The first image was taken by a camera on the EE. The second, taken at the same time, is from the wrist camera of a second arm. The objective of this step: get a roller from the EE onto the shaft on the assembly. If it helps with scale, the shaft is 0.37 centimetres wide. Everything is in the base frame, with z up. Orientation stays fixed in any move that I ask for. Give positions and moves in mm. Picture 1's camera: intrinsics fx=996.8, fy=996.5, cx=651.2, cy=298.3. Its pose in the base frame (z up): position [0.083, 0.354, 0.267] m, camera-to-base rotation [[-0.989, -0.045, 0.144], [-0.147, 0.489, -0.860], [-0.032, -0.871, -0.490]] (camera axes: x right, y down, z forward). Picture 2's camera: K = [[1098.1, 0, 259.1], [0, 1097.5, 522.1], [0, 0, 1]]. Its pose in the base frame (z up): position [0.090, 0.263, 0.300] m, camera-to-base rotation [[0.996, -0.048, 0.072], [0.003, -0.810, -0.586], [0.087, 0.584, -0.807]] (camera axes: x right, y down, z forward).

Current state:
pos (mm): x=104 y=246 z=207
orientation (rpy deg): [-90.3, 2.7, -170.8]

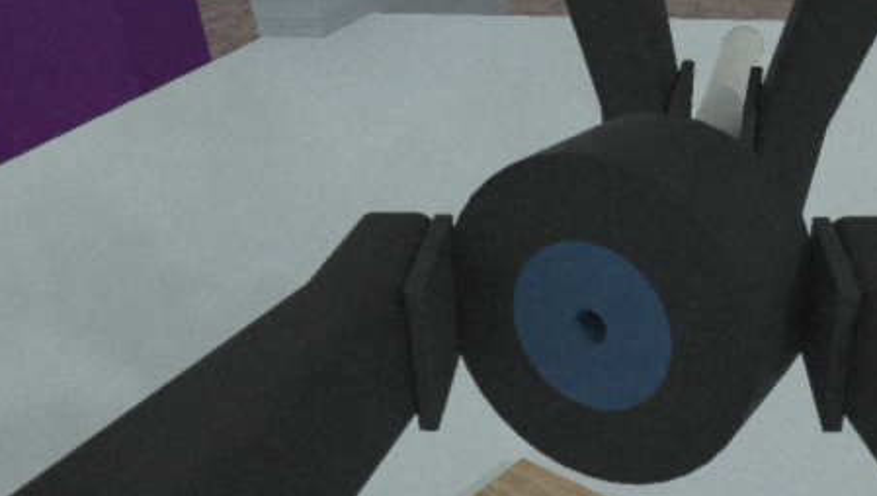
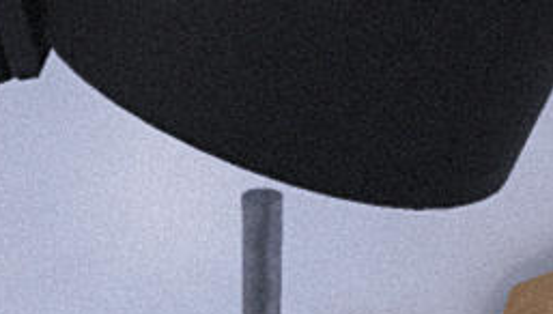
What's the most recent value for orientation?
[-90.3, 2.7, -170.8]

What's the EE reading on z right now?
207 mm

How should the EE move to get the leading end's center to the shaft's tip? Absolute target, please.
x=103 y=237 z=207
